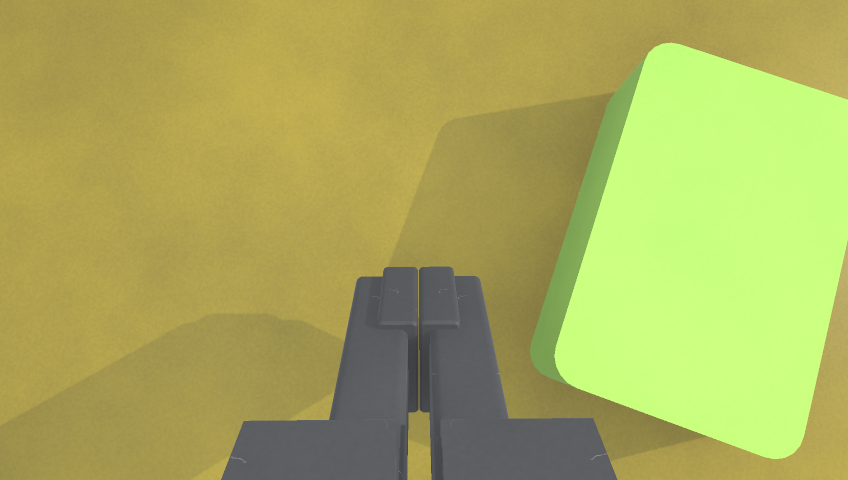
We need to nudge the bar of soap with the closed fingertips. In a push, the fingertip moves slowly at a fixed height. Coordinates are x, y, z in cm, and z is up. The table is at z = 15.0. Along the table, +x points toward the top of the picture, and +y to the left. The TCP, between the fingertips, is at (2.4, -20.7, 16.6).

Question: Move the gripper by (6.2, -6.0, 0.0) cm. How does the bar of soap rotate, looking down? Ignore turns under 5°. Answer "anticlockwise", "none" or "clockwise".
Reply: clockwise

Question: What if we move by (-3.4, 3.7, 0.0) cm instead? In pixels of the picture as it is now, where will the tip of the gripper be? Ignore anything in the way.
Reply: (245, 470)
